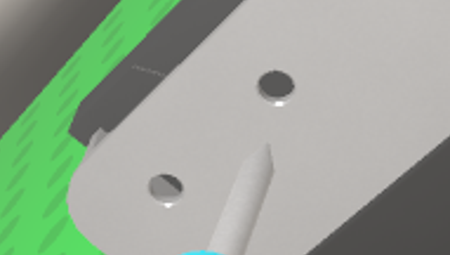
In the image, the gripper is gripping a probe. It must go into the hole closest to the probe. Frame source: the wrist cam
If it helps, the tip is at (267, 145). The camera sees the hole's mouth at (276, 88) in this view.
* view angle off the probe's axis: 31.5 degrees
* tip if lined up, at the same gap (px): (267, 145)
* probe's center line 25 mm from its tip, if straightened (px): (252, 236)
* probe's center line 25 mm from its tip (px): (233, 232)
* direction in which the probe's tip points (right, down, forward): [0.22, -0.47, 0.85]
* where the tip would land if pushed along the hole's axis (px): (276, 88)

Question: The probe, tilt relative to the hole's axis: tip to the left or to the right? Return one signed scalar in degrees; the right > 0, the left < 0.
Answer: 6.3

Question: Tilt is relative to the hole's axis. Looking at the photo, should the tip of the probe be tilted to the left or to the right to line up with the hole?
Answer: To the left.
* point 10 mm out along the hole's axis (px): (271, 117)
